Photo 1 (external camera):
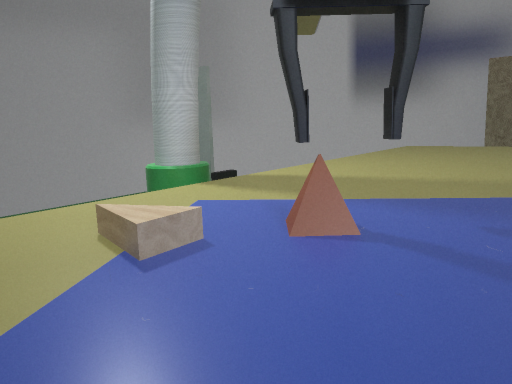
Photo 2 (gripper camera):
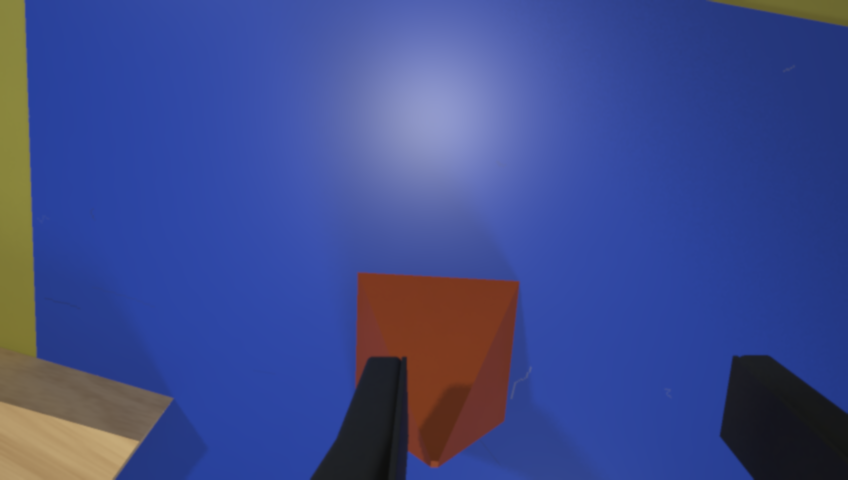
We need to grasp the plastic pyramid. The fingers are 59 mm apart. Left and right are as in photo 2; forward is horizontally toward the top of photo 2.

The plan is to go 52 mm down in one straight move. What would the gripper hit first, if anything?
The plastic pyramid
